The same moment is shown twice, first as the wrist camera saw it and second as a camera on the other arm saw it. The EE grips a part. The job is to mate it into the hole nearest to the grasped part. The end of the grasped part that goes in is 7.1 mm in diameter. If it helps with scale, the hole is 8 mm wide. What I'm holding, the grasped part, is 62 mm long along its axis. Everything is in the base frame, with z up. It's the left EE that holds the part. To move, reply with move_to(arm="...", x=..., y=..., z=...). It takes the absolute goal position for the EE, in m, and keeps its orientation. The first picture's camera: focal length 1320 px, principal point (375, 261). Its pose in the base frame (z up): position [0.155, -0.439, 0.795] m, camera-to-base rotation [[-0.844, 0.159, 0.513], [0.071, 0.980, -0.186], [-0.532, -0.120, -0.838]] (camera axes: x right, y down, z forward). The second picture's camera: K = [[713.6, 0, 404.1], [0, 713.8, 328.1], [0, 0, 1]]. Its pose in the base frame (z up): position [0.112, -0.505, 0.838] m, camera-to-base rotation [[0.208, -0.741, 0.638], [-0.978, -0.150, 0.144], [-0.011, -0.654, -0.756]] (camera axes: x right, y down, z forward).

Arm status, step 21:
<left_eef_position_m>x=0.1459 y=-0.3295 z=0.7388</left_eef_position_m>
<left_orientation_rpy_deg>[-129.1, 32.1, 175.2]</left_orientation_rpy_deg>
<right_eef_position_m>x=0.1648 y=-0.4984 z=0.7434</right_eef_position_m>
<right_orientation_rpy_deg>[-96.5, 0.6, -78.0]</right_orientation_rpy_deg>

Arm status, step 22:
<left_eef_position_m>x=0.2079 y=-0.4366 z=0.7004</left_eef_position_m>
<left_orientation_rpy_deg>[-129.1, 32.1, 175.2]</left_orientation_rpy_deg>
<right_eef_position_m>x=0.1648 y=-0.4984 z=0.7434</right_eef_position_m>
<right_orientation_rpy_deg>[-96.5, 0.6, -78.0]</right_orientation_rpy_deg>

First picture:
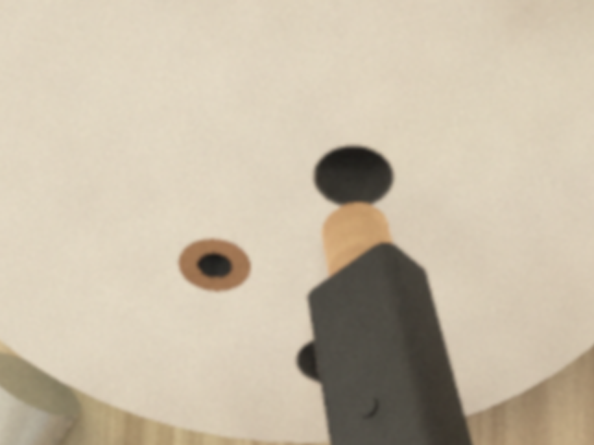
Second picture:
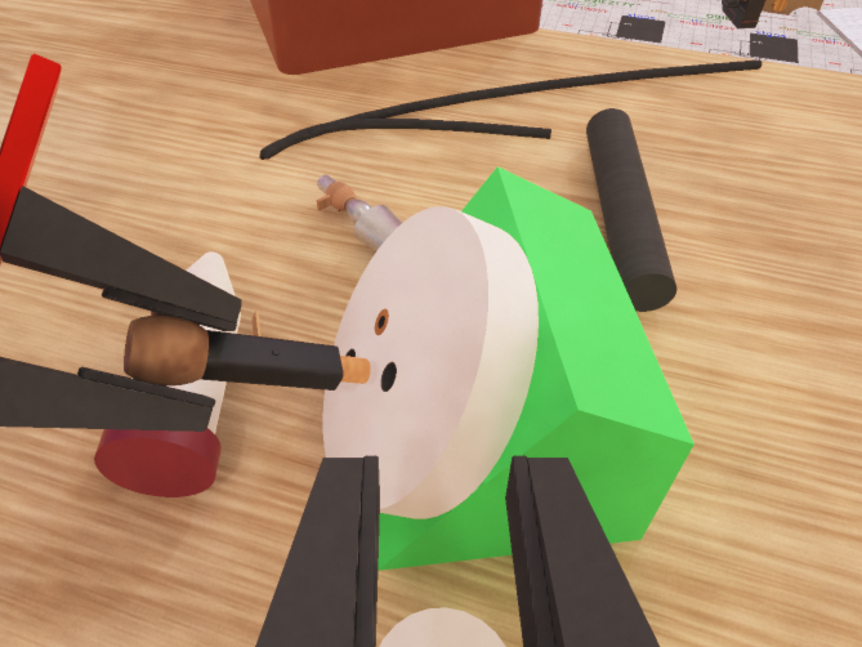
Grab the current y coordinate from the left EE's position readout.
-0.4366
